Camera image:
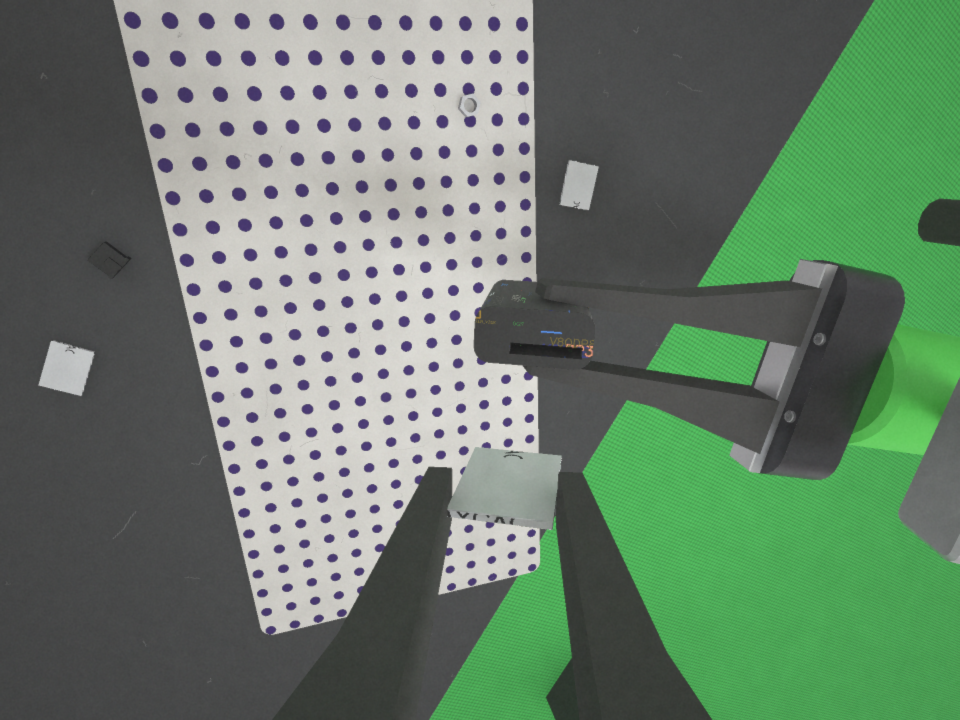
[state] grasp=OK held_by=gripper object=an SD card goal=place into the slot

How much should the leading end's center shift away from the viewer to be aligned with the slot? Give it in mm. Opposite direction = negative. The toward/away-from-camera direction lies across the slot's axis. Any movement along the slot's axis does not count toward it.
-14.9

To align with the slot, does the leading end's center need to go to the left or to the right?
right

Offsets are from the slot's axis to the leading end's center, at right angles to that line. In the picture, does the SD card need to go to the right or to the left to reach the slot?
It needs to go to the right.

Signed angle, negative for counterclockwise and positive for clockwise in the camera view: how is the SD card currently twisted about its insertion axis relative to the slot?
-2.0°

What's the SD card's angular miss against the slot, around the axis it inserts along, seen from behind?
2.0 degrees counterclockwise

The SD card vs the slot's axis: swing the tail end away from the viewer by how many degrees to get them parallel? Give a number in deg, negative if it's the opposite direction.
-0.7

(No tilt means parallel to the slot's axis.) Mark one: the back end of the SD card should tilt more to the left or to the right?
right
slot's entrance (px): (545, 350)
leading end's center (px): (517, 454)
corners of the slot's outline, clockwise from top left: (509, 342), (582, 348), (581, 359), (509, 353)
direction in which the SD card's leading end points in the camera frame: [0.19, -0.29, 0.94]
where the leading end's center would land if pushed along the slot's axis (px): (525, 388)
